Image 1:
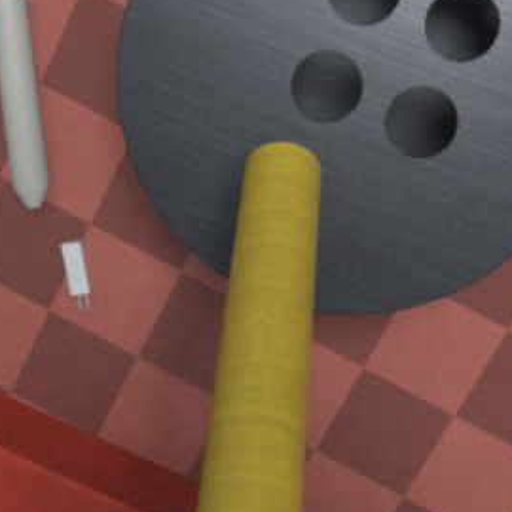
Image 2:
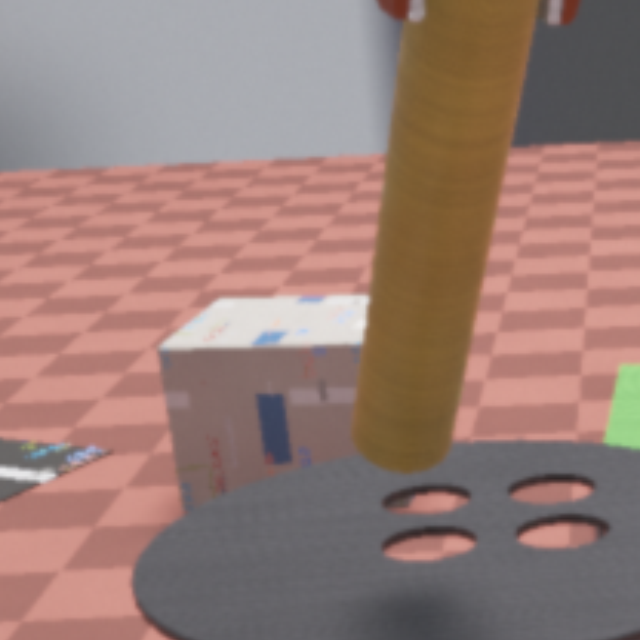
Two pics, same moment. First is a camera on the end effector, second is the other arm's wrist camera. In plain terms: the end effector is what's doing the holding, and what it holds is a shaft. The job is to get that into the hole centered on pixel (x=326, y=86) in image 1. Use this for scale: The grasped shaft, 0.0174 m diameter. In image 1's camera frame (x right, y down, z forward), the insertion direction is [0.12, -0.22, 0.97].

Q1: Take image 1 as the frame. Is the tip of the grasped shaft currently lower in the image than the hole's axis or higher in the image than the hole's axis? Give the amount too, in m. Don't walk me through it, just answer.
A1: 0.0166 m lower
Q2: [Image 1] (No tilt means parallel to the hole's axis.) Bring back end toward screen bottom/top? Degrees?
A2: Toward screen top, 34°
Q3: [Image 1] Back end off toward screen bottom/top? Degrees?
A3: Toward screen bottom, 34°
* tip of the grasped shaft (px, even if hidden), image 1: (283, 167)
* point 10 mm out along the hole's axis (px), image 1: (325, 89)
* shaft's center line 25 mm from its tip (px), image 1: (275, 247)
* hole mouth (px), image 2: (429, 542)
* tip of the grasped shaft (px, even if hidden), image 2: (400, 439)
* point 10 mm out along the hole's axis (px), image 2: (423, 492)
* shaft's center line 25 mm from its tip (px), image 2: (417, 338)
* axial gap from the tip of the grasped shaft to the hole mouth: 0.0263 m
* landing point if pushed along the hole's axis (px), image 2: (416, 580)
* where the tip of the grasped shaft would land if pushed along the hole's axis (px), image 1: (290, 152)
